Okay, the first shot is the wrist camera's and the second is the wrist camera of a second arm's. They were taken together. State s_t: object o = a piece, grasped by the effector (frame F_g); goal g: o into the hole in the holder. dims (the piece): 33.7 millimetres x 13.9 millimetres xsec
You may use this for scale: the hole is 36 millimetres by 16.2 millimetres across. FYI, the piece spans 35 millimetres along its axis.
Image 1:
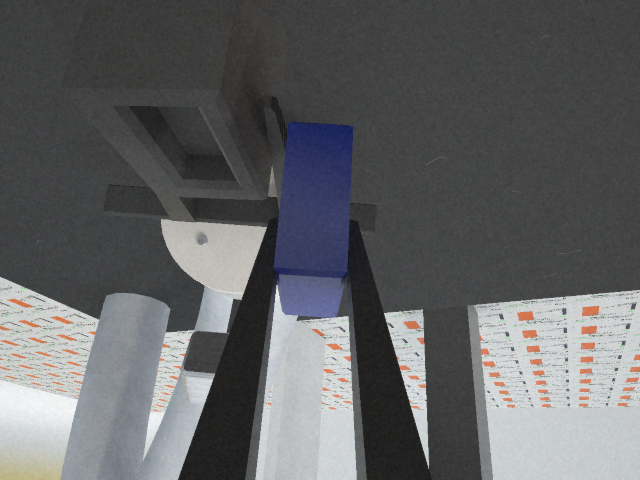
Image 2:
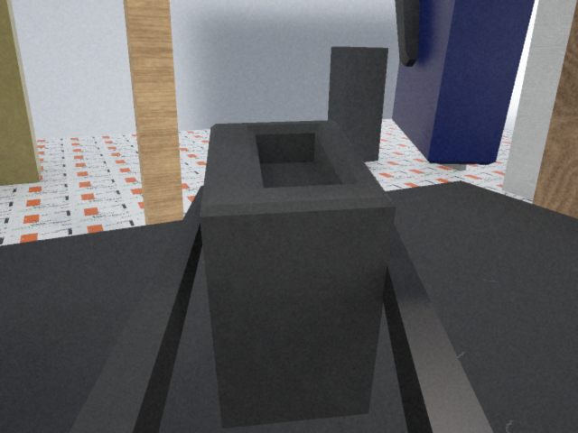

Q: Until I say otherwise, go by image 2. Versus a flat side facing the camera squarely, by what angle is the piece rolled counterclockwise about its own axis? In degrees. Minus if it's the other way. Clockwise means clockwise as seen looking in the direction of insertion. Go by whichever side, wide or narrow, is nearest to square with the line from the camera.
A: +19
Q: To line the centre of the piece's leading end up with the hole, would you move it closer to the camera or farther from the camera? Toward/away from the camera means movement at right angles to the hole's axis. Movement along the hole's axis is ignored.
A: closer
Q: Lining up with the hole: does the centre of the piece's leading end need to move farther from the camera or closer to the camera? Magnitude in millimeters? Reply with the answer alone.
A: closer, 9.4 mm
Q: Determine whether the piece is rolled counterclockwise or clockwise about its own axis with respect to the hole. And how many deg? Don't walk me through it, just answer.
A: clockwise, 6°
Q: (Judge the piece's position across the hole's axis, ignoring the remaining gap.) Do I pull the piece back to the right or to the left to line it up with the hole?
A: left
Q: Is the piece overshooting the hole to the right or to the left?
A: right
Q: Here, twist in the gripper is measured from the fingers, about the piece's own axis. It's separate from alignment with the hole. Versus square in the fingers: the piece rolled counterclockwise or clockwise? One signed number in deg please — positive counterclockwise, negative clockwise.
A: 0
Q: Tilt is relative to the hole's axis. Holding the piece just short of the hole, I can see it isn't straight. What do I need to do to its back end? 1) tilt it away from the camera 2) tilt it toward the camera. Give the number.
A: 2
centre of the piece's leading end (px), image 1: [319, 162]
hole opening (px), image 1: [187, 154]
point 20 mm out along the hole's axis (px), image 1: [172, 227]
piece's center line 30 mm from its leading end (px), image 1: [311, 278]
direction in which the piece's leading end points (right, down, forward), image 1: [0.06, -0.92, 0.38]
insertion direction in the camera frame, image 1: [0.08, -0.93, 0.34]
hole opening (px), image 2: [293, 149]
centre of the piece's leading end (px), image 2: [435, 141]
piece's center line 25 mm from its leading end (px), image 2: [455, 27]
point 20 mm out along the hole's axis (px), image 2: [294, 59]
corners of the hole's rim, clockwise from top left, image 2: [254, 127], [315, 125], [346, 179], [264, 183]
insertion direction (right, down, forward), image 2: [0.00, 0.88, 0.48]
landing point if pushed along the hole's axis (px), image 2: [435, 145]
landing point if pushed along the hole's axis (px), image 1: [319, 158]
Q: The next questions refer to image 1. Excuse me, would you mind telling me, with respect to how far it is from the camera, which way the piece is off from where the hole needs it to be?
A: Too near the camera
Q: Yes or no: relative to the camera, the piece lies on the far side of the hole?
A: No
